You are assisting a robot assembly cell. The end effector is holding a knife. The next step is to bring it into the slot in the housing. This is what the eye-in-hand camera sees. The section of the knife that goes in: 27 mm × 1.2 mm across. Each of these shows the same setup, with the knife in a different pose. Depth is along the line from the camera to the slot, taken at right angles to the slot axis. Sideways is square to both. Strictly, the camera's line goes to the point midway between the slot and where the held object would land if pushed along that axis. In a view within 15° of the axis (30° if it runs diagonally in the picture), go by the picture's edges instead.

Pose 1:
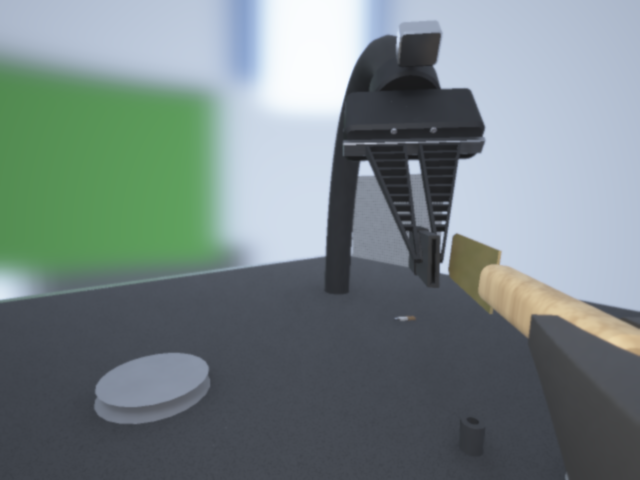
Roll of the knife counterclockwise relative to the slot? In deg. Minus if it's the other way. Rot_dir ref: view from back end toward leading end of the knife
-5
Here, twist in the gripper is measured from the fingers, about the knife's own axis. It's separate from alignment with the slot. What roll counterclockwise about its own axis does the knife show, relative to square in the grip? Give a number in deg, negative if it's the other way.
-5
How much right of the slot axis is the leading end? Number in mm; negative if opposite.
9.1
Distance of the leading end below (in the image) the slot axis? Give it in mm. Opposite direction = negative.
-6.1
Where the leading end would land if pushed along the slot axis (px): [449, 252]

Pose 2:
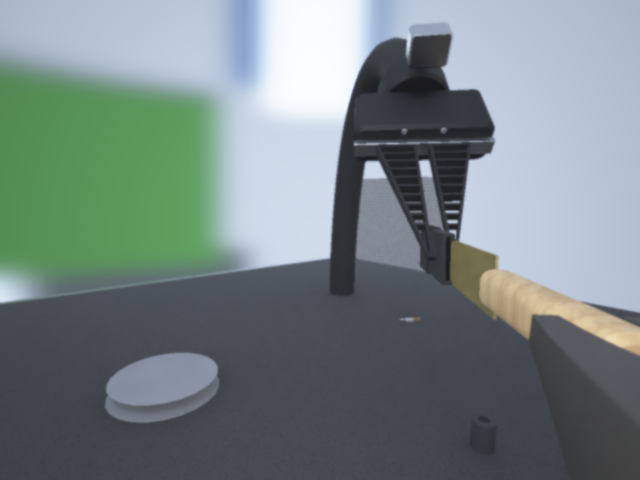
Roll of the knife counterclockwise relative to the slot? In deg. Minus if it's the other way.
0
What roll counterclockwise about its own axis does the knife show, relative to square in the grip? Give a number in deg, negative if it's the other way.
0
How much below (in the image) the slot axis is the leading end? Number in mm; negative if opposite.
-0.1
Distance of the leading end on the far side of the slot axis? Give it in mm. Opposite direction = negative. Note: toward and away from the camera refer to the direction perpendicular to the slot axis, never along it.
0.0
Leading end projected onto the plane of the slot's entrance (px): [448, 259]

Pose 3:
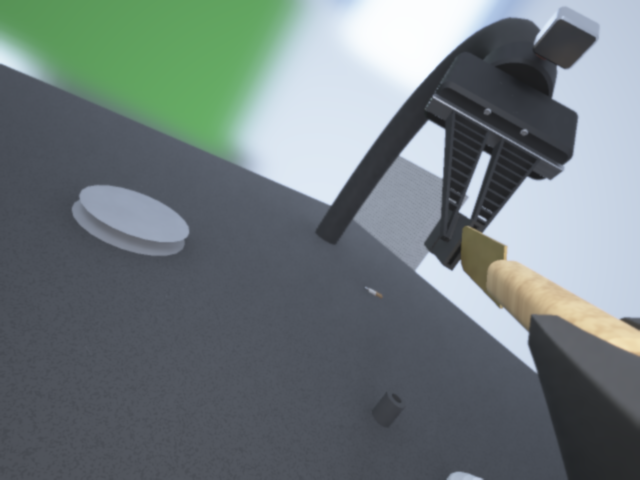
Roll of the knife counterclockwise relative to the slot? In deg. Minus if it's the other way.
31
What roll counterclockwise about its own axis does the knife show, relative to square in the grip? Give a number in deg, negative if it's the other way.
0
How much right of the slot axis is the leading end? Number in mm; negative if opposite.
-0.4
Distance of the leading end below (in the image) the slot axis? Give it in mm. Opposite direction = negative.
0.0
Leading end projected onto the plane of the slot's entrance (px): [461, 245]

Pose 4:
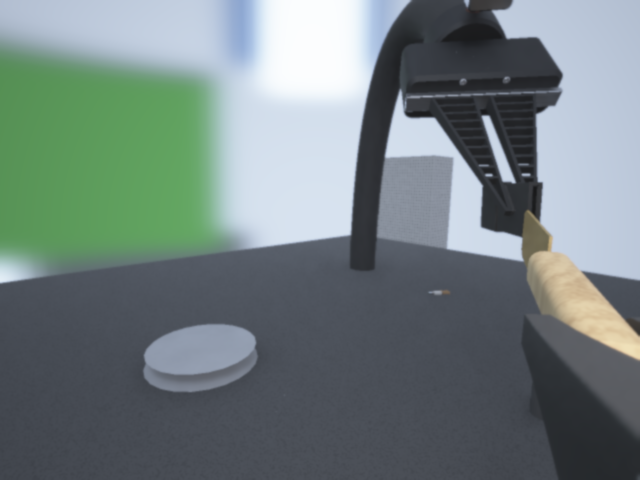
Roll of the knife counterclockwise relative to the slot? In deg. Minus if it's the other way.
0
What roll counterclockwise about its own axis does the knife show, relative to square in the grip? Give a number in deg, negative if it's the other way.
1
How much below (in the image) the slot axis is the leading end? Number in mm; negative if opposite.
12.6
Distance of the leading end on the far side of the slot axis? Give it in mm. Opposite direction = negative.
-3.9
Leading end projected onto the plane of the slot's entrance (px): [521, 230]
